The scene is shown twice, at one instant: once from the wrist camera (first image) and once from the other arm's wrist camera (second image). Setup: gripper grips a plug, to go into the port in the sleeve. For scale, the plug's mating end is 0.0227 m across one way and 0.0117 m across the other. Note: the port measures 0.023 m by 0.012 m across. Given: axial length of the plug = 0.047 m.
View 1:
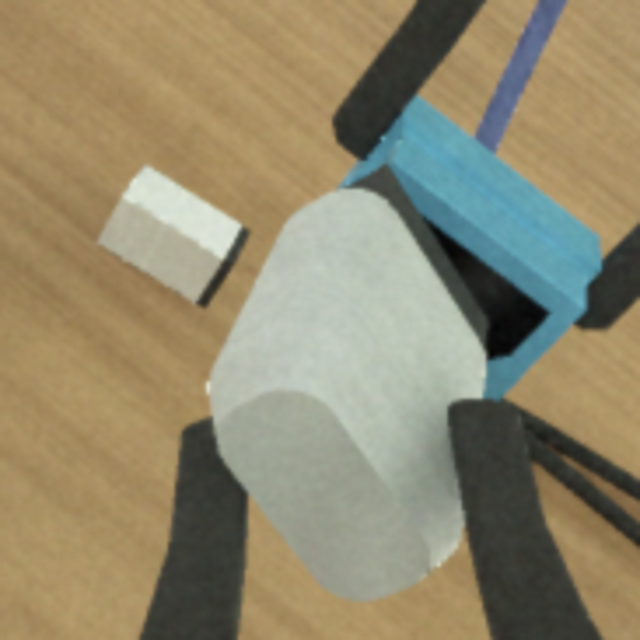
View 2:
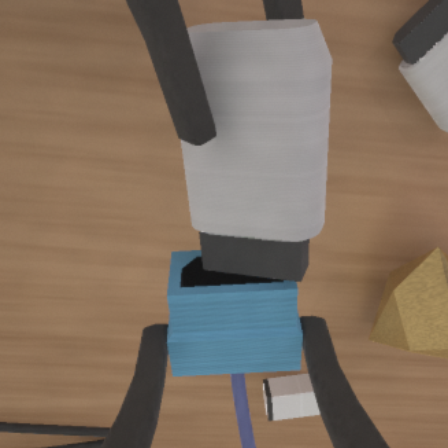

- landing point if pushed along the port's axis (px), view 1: [397, 263]
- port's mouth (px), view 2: [231, 269]
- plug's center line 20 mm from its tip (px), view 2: [254, 178]
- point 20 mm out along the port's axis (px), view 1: [427, 365]
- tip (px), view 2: [258, 263]
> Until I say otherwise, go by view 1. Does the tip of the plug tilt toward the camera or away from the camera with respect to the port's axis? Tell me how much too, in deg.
4° toward
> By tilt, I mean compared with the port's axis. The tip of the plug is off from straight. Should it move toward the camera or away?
away
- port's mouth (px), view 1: [442, 292]
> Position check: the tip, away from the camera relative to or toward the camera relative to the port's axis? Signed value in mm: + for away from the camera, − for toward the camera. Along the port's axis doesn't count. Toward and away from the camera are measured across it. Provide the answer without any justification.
-2.2
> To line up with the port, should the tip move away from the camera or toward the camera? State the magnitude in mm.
2.2 mm away
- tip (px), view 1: [396, 266]
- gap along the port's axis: 0.9 mm
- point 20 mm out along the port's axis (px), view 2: [226, 187]
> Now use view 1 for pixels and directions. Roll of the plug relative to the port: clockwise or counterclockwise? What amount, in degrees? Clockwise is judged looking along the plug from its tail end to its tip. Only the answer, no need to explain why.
21° clockwise
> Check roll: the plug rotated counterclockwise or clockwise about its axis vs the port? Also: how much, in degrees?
21° clockwise
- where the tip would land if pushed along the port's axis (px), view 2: [258, 266]
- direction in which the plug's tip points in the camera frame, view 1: [0.21, -0.55, 0.81]
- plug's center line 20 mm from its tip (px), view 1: [370, 349]
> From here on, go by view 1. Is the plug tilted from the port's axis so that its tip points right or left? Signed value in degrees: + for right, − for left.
0
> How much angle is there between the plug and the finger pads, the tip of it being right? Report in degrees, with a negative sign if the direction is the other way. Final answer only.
11
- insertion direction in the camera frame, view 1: [0.19, -0.49, 0.85]
